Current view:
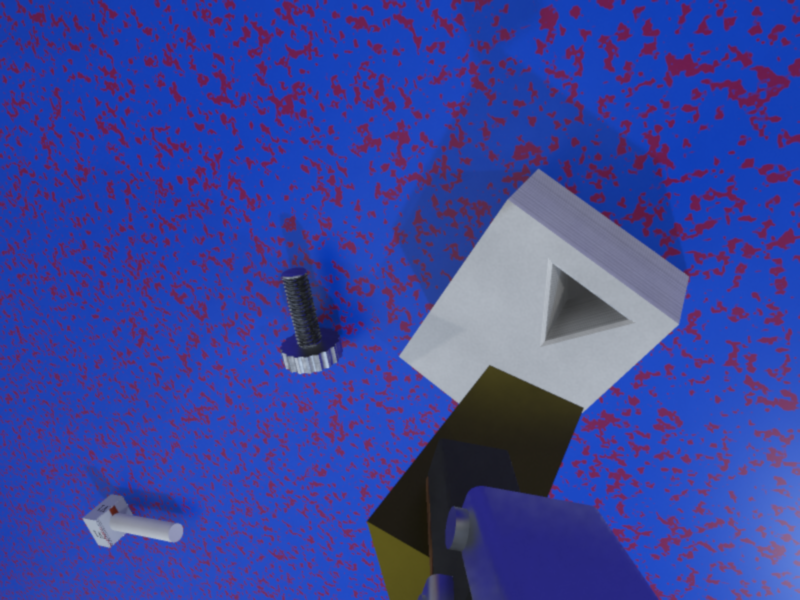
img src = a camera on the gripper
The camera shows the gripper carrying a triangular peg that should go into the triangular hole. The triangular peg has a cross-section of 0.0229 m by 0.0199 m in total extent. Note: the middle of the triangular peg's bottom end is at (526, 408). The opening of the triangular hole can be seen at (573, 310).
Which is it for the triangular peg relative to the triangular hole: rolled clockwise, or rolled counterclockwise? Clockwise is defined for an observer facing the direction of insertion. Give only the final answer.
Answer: Counterclockwise
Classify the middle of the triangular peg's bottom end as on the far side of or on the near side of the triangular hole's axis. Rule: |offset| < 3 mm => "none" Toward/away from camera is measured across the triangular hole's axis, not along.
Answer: Far side
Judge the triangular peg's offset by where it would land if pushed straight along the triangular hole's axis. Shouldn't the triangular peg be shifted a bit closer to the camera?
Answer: Yes
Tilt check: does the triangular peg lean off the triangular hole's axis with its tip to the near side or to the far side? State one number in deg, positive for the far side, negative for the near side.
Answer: 8
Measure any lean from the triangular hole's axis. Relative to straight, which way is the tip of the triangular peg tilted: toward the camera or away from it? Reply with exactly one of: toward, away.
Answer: away
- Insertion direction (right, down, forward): [0.45, -0.43, 0.78]
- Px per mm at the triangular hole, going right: 3.8
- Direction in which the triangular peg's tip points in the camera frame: [0.44, -0.31, 0.85]
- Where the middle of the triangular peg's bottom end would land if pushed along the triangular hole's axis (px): (564, 334)
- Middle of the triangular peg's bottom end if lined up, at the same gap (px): (536, 381)
